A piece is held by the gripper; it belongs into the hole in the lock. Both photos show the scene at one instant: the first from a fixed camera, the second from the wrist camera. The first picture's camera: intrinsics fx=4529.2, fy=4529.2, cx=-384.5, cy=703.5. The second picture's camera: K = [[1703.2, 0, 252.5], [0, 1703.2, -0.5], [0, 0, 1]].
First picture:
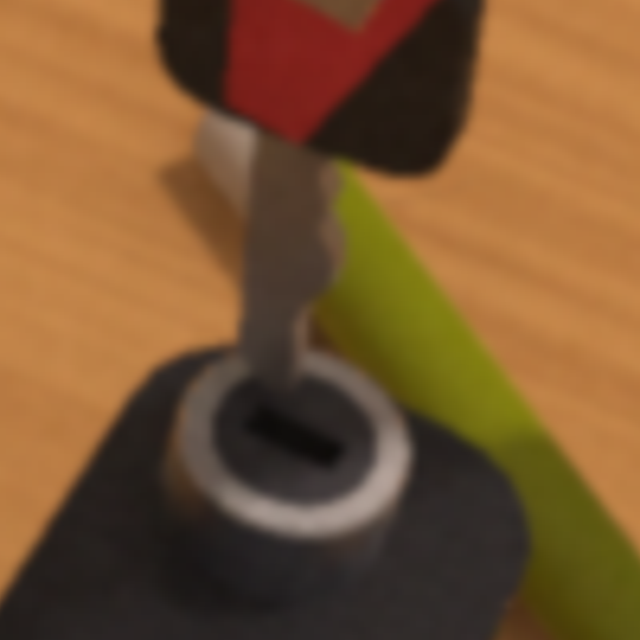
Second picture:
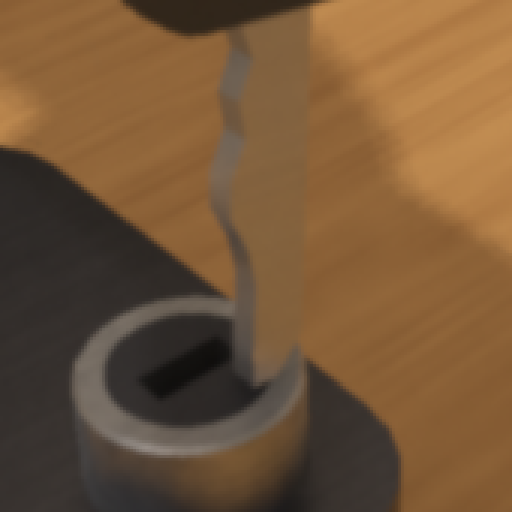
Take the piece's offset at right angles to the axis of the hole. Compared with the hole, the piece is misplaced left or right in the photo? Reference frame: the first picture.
Left
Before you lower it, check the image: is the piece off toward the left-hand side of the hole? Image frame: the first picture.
Yes
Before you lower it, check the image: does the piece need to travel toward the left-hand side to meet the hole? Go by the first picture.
No
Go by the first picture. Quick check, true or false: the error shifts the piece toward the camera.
False
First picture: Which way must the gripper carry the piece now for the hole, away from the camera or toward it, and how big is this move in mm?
Toward the camera, 5 mm.
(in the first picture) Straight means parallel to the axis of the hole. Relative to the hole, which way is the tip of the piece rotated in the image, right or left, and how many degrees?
Right, 8 degrees
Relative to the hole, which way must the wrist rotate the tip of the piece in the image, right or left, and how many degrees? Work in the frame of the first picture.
Left, 8 degrees
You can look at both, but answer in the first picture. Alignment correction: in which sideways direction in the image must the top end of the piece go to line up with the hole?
Right
